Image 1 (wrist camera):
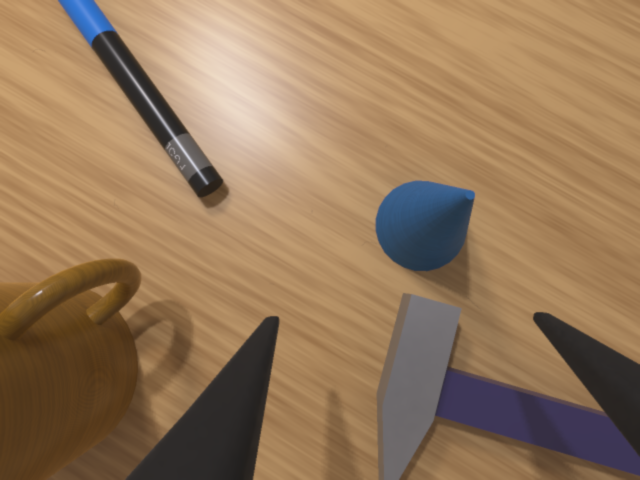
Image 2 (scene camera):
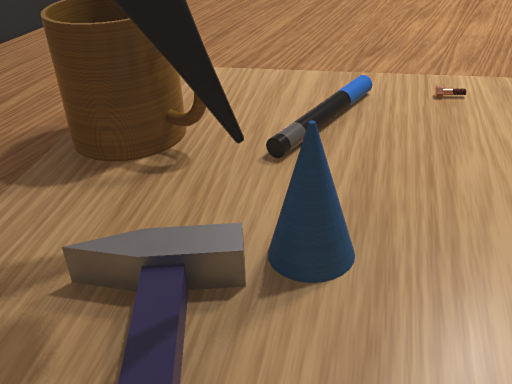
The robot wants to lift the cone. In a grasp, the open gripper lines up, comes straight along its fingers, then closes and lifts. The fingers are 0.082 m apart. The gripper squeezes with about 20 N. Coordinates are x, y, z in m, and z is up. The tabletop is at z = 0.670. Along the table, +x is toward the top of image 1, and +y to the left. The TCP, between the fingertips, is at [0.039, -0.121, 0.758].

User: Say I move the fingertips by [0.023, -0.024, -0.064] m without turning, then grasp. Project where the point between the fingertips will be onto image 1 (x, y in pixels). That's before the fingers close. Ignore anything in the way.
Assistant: [432, 258]

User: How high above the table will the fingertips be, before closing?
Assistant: 0.025 m

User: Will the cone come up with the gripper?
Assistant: No

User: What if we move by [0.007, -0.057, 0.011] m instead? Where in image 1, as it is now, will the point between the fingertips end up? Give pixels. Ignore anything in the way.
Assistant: [605, 299]

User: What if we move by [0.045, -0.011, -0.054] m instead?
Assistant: [407, 210]

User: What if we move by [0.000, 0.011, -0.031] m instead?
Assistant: [362, 312]

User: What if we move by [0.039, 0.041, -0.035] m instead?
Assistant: [288, 216]

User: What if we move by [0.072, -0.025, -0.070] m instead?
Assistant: [429, 160]

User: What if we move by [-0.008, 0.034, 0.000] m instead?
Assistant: [300, 344]
